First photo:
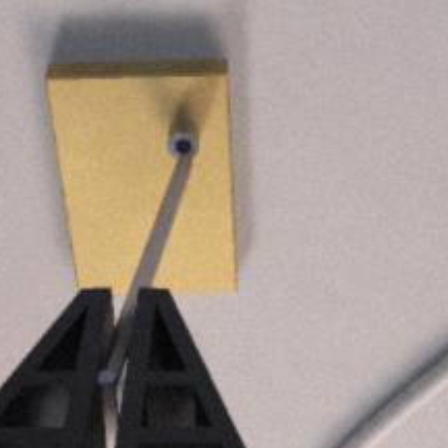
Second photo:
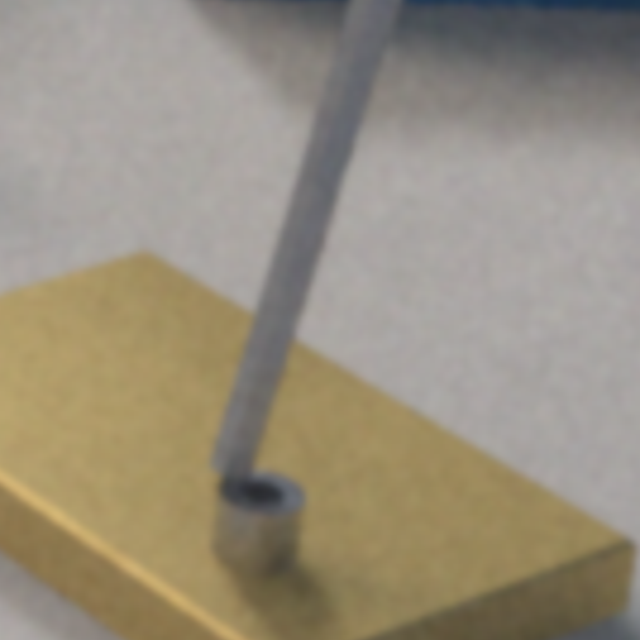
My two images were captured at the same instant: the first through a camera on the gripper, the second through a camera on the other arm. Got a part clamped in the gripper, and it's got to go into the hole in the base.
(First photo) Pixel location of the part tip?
(186, 160)
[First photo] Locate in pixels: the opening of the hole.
(183, 146)
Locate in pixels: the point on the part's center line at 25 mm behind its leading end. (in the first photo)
(162, 225)
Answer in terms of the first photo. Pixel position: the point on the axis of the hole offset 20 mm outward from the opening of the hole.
(177, 209)
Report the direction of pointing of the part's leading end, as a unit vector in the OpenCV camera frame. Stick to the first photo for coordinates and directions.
[0.10, -0.54, 0.84]
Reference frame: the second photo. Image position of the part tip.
(230, 470)
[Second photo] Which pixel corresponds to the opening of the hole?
(261, 492)
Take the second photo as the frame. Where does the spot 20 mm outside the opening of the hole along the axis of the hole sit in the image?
(296, 220)
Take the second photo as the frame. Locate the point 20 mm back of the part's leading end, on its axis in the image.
(310, 211)
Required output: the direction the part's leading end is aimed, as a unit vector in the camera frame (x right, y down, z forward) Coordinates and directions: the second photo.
[-0.16, 0.89, 0.43]
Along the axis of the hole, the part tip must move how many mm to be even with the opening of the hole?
0 mm
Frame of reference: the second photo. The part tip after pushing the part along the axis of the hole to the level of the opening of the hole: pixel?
(229, 475)
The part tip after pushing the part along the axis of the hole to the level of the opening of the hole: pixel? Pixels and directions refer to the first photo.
(186, 159)
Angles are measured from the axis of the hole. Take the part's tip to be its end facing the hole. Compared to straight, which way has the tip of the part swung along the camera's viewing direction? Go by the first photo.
Away from the camera
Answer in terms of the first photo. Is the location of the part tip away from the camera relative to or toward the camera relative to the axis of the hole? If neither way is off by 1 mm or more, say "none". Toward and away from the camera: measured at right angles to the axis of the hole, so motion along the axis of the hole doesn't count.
away
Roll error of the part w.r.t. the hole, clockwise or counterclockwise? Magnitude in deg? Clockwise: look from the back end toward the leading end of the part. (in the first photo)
Hard to tell from this view: somewhere between 7° clockwise and 25° counterclockwise. I'd look again from closer, or from another side.
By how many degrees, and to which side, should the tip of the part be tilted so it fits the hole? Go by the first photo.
7° to the left
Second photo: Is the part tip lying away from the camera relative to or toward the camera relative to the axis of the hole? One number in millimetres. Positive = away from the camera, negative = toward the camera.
+2
